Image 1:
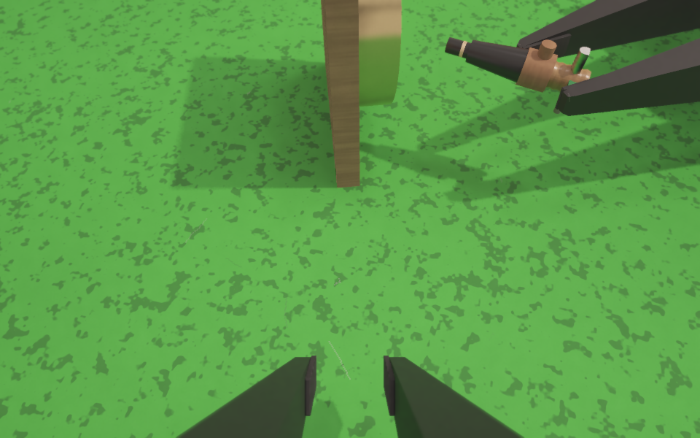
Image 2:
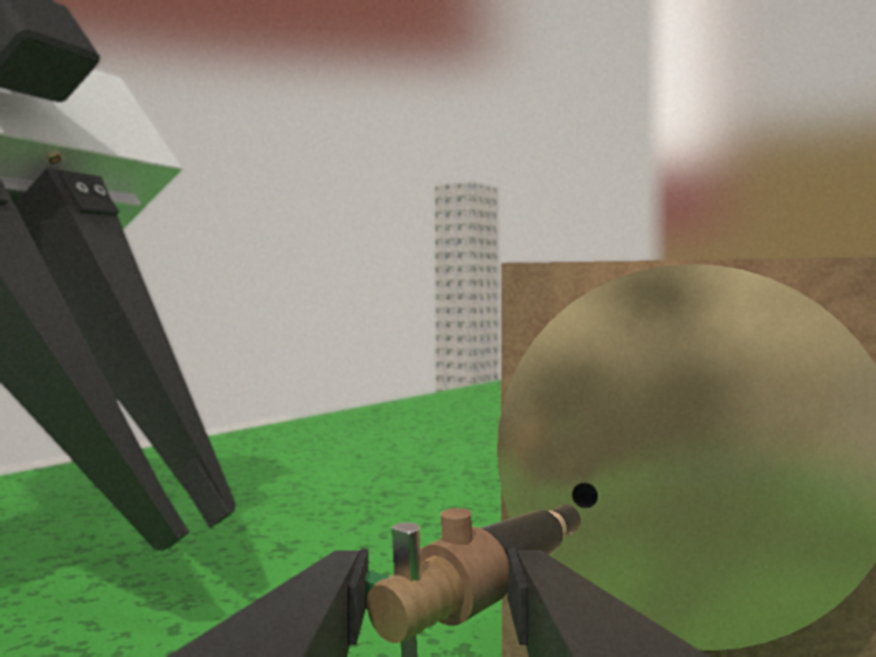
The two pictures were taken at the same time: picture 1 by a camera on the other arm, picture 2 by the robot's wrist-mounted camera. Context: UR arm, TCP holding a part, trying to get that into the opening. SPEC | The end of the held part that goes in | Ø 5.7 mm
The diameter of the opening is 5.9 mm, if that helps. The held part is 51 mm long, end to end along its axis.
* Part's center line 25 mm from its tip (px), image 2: (491, 559)
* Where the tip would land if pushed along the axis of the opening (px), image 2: (578, 492)
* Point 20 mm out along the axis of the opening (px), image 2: (577, 520)
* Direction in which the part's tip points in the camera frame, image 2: [0.67, -0.11, 0.74]
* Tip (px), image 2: (569, 517)
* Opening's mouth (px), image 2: (584, 495)
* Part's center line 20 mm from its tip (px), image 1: (500, 59)

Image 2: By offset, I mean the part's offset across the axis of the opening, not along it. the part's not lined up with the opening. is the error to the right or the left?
to the left

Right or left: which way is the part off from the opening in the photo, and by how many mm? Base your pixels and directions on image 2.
Left, 2 mm

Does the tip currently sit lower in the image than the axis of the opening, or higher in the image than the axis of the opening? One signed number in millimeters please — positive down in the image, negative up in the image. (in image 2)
-1

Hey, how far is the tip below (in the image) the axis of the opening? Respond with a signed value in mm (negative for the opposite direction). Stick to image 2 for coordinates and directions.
-1
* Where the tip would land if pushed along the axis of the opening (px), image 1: (391, 48)
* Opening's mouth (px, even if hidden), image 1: (390, 47)

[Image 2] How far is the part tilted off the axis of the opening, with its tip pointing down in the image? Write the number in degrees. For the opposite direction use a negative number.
-4.6

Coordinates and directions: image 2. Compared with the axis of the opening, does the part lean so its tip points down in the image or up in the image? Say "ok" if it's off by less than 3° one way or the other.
Up
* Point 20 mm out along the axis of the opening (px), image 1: (443, 44)

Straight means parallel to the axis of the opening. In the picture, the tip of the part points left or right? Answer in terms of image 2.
right

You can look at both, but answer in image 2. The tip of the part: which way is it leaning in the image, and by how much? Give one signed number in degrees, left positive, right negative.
-27.2°
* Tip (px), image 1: (447, 44)
